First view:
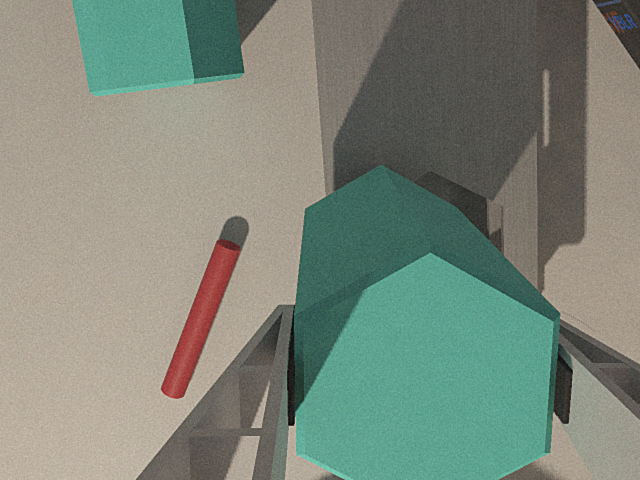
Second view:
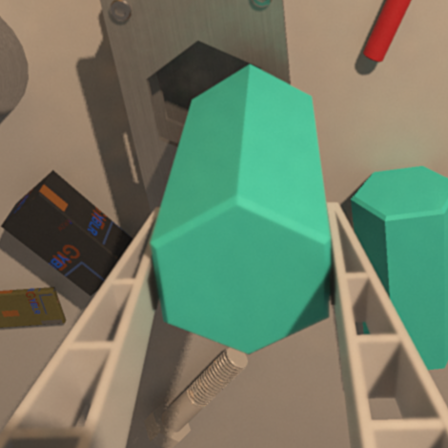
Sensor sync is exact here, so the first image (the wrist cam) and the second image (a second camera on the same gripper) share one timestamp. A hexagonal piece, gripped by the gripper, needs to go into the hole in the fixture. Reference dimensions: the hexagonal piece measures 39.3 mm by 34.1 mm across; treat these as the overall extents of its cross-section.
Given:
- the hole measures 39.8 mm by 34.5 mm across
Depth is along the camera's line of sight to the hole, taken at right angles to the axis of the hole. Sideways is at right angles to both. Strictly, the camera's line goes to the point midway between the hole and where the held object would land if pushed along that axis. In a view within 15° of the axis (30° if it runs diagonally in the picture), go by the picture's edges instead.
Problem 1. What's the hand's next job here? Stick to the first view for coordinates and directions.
Turn the hexagonal piece 4° counterclockwise, as seen from its tail end. Move the hexagonal piece 1.1 cm right and 0.9 cm farther from the camera. Then guide it straight in.
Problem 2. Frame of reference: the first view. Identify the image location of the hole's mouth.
(433, 251)
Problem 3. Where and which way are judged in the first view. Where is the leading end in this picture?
(379, 249)
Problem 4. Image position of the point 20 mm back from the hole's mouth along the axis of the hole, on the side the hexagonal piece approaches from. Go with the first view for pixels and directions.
(447, 274)
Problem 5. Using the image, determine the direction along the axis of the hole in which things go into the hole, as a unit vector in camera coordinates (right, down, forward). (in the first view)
[0.00, -0.23, 0.97]
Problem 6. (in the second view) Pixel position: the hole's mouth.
(208, 105)
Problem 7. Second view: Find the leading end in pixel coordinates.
(253, 128)
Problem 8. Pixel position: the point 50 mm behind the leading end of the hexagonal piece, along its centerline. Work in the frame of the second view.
(247, 218)
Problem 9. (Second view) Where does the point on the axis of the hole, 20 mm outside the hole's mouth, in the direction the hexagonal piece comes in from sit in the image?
(202, 132)
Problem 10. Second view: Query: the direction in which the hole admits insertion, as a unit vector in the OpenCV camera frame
[0.00, -0.54, 0.84]
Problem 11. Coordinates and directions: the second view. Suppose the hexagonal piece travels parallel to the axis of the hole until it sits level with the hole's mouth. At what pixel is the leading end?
(254, 114)
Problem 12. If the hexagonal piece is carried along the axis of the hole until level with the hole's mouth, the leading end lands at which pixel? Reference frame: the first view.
(376, 238)
